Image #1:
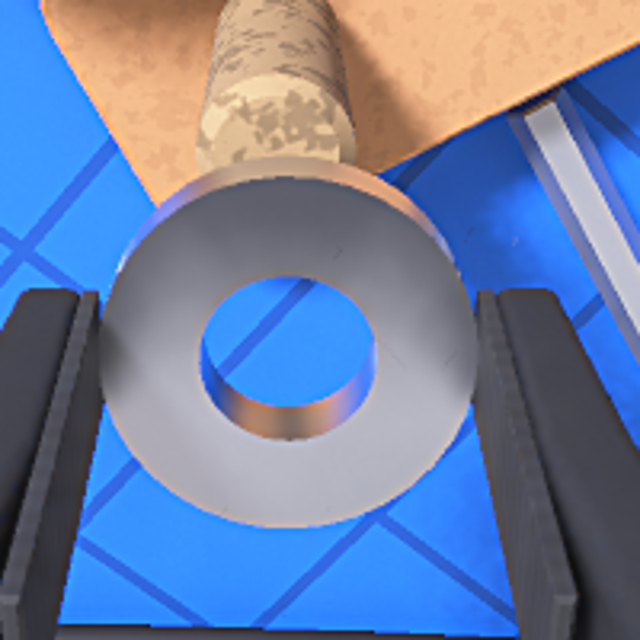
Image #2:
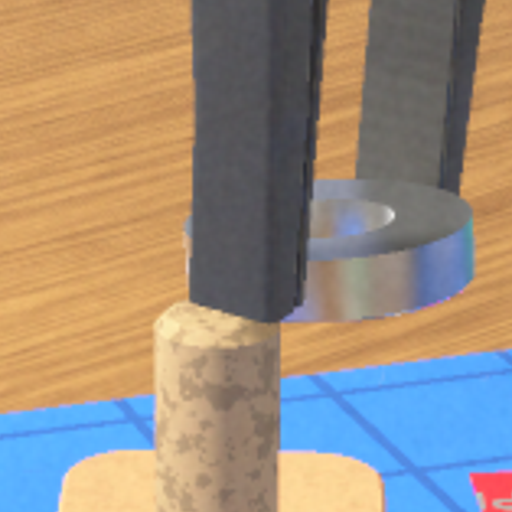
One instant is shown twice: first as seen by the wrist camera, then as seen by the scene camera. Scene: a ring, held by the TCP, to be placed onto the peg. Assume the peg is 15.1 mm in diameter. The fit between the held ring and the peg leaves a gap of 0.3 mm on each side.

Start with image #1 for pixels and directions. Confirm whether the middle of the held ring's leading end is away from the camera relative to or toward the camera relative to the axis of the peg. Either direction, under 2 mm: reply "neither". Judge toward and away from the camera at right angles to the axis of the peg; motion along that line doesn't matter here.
Away
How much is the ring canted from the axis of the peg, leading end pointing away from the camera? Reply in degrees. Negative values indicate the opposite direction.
4
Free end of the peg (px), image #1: (275, 158)
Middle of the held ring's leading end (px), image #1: (287, 329)
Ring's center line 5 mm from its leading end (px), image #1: (288, 350)
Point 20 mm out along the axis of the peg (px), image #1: (274, 239)
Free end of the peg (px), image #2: (217, 312)
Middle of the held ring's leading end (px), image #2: (330, 279)
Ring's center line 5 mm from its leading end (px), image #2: (328, 238)
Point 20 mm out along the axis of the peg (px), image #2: (218, 152)
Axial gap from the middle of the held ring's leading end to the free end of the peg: 6.5 mm
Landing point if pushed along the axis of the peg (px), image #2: (330, 331)
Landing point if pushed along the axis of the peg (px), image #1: (287, 300)
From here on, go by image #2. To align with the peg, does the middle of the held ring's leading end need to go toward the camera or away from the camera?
Away
